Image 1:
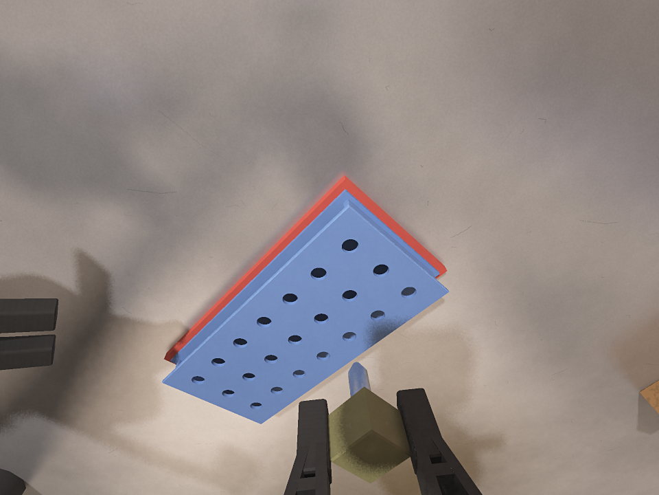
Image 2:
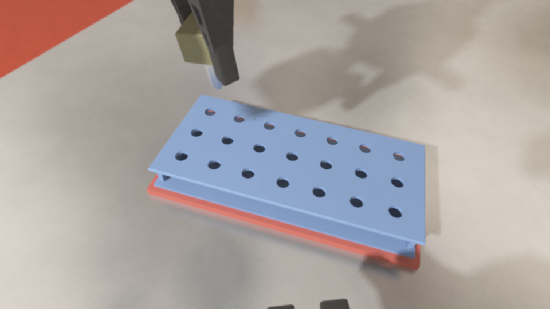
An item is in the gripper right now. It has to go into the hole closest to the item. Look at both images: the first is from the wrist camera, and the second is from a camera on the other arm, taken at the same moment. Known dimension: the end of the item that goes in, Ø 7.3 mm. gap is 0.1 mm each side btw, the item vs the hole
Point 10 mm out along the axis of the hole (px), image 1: [352, 310]
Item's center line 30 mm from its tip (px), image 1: [367, 439]
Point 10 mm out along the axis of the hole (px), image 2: [226, 128]
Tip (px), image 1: [356, 364]
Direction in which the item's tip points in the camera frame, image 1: [-0.04, -0.42, 0.91]
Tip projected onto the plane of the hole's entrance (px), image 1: [346, 291]
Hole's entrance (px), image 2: [227, 140]
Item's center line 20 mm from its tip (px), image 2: [209, 54]
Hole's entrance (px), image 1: [349, 296]

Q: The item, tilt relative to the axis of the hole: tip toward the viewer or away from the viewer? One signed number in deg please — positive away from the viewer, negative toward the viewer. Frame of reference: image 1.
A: 9

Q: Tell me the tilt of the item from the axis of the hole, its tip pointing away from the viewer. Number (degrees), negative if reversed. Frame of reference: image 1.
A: 9
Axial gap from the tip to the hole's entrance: 41.6 mm
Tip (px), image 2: [218, 87]
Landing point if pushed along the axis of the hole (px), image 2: [224, 143]

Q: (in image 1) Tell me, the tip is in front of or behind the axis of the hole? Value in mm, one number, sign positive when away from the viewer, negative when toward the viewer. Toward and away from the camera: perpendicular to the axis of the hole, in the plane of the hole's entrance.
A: -3.0
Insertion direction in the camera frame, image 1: [-0.05, -0.55, 0.83]

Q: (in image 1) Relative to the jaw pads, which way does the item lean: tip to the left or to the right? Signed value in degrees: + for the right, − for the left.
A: 0
